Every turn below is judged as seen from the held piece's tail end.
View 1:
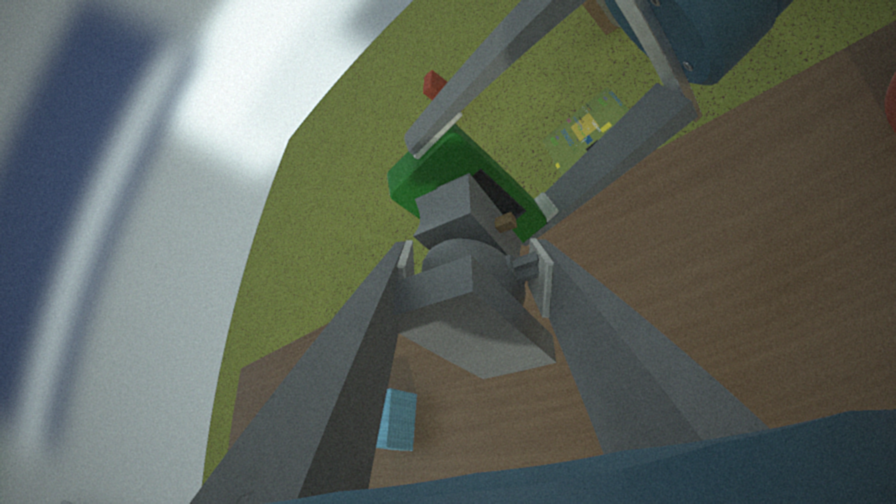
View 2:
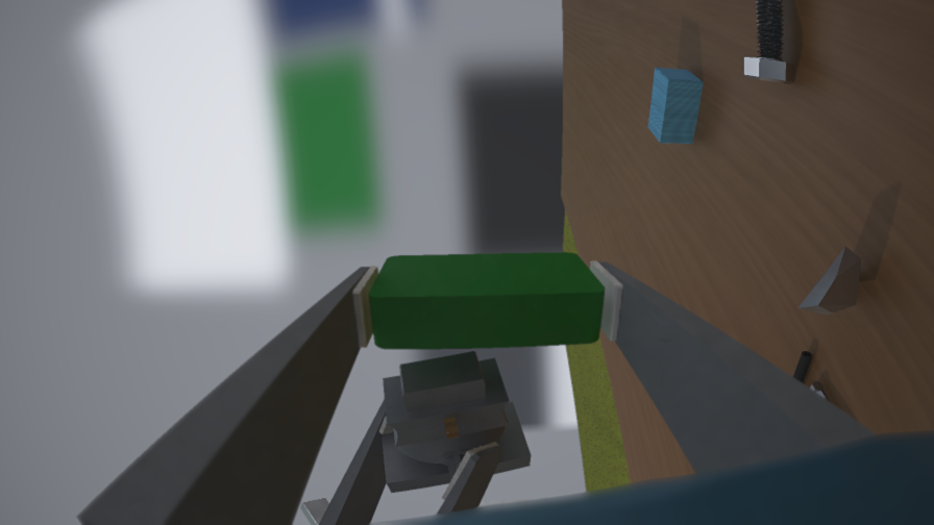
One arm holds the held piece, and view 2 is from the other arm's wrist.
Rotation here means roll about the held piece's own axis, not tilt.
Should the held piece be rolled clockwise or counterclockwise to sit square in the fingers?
Clockwise
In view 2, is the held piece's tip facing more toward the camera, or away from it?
Toward
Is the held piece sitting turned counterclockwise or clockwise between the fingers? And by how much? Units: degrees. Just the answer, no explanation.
Counterclockwise, 31.2 degrees
